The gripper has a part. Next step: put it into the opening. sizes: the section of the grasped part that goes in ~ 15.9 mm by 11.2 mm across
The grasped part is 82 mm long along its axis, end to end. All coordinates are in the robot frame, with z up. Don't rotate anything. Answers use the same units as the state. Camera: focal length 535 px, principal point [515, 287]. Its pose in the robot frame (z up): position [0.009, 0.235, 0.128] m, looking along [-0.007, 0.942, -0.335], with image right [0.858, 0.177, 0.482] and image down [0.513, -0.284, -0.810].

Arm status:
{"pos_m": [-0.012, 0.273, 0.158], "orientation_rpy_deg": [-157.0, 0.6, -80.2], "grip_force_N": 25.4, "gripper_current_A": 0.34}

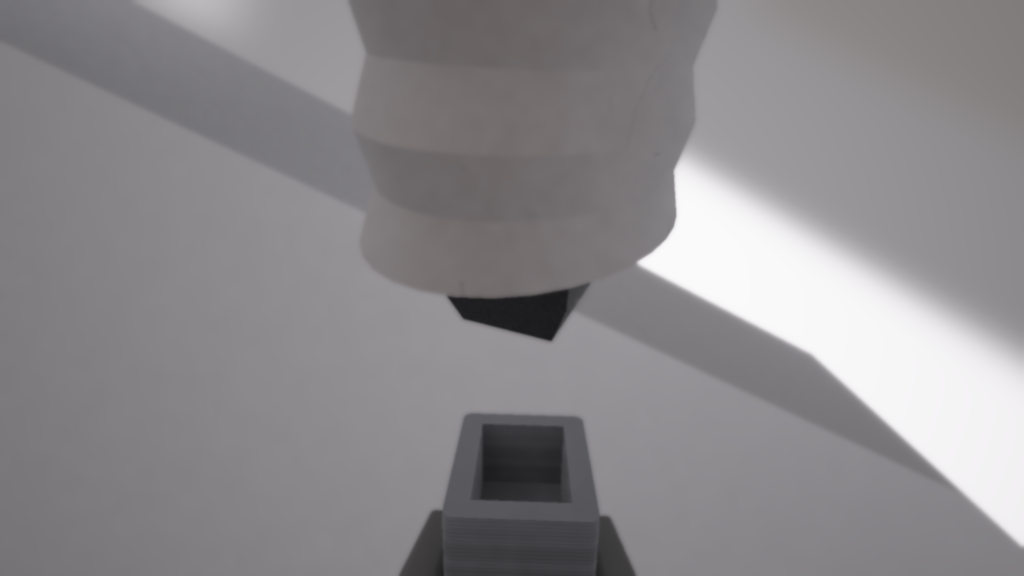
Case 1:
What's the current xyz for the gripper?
[-0.012, 0.273, 0.158]
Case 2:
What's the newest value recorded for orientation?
[-157.0, 0.6, -80.2]
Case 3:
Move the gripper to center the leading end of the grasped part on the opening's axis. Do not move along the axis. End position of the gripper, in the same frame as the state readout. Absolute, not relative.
[-0.014, 0.284, 0.157]
